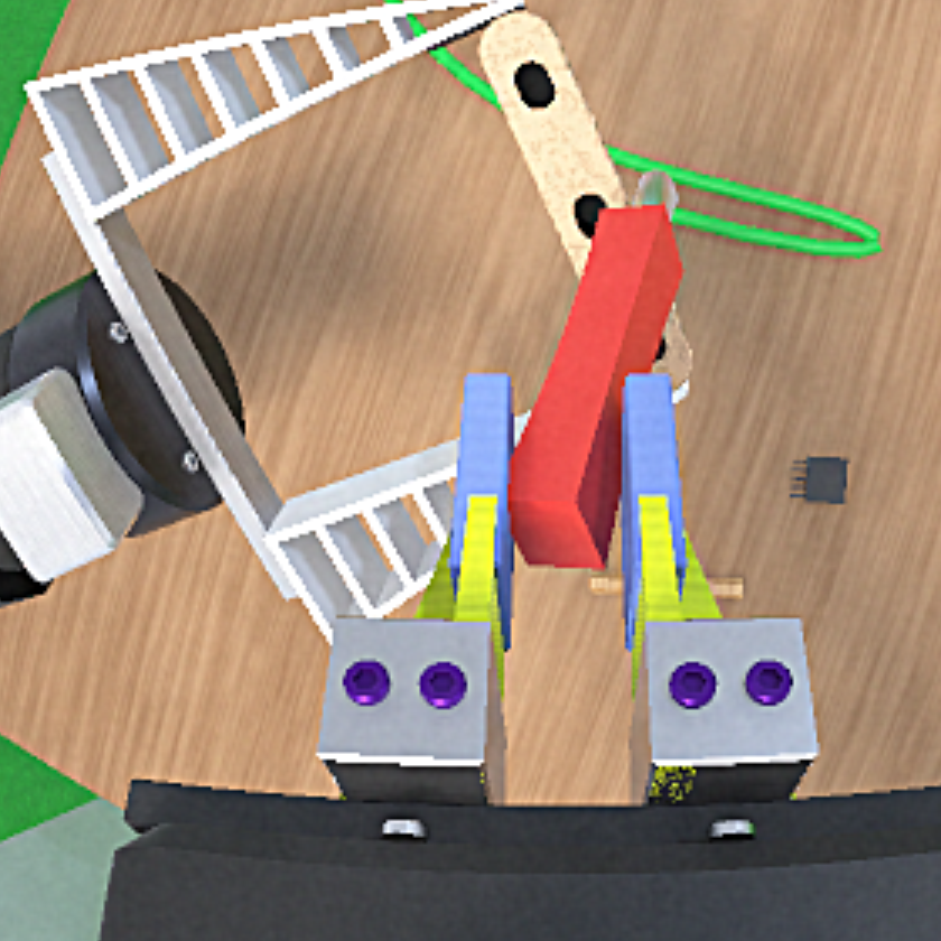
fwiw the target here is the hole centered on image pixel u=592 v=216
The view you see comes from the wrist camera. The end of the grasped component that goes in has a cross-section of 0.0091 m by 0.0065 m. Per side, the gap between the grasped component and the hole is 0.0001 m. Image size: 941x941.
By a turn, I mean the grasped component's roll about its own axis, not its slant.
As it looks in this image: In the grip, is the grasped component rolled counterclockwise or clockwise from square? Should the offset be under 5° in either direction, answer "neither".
counterclockwise

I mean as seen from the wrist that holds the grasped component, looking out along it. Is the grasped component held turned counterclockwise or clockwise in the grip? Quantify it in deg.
17° counterclockwise

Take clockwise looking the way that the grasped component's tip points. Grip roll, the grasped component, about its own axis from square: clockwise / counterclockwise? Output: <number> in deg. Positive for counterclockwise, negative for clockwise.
+17
